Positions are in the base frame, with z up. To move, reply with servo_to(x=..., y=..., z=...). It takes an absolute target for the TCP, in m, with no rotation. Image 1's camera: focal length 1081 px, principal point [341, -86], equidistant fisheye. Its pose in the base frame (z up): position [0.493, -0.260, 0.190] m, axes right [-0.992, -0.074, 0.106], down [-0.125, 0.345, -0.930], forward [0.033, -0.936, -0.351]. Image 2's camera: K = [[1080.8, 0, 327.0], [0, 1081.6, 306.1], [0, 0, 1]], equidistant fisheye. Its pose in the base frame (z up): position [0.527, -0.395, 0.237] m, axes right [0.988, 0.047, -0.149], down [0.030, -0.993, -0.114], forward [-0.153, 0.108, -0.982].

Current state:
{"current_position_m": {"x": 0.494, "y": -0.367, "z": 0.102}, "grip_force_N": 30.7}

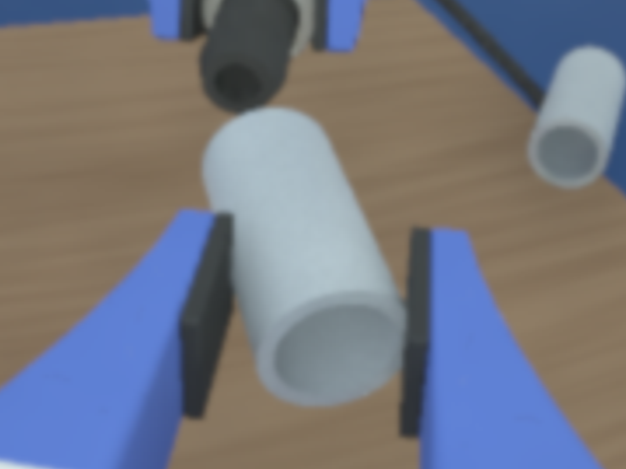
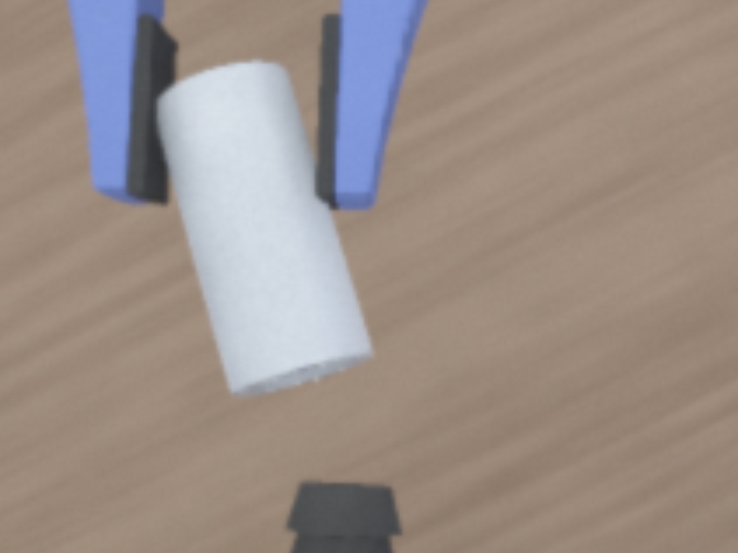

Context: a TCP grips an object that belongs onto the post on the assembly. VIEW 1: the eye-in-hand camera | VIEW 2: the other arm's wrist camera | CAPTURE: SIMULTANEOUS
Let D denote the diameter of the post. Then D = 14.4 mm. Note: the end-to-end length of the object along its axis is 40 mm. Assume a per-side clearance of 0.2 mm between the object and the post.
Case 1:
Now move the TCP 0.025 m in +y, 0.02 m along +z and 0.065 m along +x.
servo_to(x=0.559, y=-0.342, z=0.122)
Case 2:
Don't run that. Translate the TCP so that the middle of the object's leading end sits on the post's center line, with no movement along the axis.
servo_to(x=0.501, y=-0.367, z=0.107)
